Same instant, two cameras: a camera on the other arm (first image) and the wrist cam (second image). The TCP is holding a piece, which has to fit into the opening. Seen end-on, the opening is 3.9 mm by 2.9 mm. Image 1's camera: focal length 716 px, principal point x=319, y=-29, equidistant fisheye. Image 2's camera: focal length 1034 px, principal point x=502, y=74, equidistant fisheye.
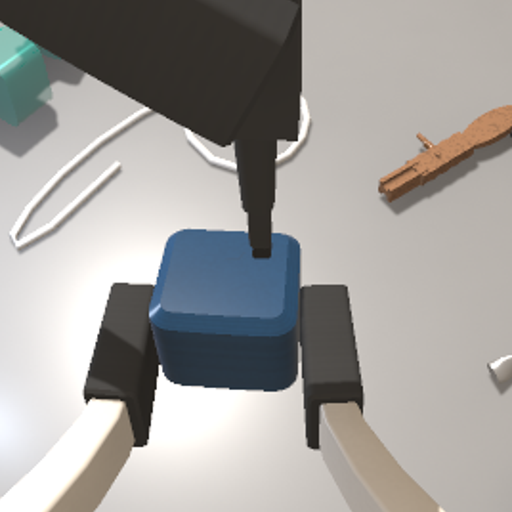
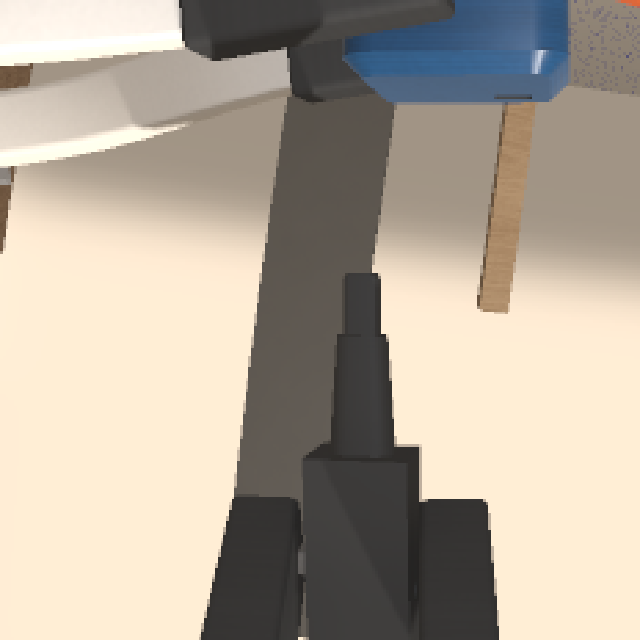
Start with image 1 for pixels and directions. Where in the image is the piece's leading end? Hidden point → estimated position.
x=260, y=239

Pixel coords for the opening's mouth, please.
x=262, y=249

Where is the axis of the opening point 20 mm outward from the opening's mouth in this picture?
x=257, y=147

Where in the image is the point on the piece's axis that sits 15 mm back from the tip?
x=256, y=140

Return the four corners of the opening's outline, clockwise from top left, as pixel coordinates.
x=253, y=240, x=272, y=241, x=270, y=259, x=251, y=258

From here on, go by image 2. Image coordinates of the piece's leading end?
x=362, y=273

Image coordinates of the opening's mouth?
x=513, y=97

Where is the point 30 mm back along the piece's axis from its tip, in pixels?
x=364, y=550

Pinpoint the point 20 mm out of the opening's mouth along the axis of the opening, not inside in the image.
x=513, y=292

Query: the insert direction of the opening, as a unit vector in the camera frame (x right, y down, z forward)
[0.00, -0.99, 0.17]

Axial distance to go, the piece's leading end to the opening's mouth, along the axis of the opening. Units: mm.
18 mm

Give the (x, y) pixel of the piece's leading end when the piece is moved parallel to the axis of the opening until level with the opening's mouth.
x=364, y=101

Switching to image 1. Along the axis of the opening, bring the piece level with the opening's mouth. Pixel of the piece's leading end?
x=266, y=331

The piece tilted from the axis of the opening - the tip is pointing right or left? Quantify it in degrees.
0 deg

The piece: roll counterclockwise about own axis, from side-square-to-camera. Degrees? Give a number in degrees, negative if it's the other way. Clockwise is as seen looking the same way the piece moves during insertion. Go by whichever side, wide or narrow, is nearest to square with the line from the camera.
-7

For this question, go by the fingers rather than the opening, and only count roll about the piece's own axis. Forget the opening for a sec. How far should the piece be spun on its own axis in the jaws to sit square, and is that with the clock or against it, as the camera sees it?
7 degrees with the clock

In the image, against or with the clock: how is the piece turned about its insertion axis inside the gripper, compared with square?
against the clock

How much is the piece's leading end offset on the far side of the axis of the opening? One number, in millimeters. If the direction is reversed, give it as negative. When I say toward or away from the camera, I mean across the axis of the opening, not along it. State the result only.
-16

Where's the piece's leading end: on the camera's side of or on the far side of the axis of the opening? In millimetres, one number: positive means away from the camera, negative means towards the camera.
-16

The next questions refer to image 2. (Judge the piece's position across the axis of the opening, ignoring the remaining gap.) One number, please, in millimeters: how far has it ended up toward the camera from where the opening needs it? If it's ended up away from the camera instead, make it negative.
-4 mm

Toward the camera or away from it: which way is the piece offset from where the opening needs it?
Away
